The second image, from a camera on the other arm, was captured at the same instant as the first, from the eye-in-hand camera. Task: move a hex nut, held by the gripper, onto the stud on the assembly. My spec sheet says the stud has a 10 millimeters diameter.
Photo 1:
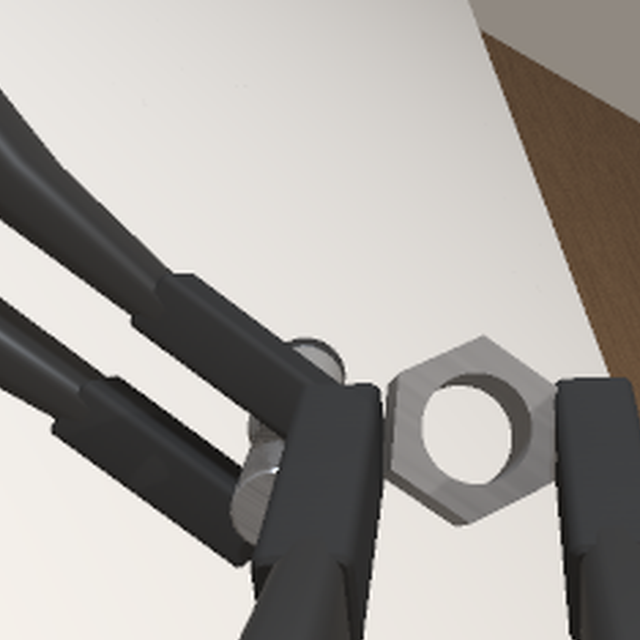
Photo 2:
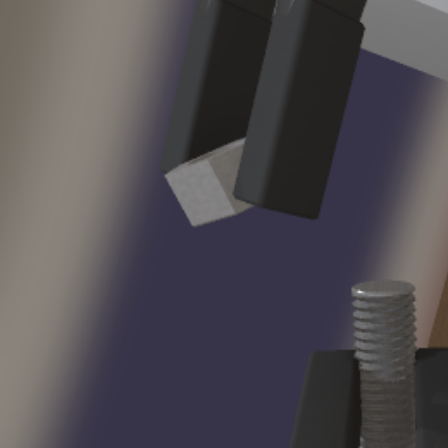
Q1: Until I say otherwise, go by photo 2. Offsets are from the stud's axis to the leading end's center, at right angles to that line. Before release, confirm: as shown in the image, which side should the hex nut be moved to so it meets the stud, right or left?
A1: Right
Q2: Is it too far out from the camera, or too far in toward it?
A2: Too far out from the camera, 11 mm.
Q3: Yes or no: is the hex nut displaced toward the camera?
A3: No
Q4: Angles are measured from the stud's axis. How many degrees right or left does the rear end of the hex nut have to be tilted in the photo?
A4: 22° right.
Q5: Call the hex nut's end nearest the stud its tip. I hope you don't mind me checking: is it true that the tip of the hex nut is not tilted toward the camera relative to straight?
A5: Yes
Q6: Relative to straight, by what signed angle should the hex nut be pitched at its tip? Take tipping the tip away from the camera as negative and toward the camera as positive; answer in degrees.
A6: +5°
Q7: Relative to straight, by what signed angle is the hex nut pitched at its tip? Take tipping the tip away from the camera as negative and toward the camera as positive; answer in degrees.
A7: -5°
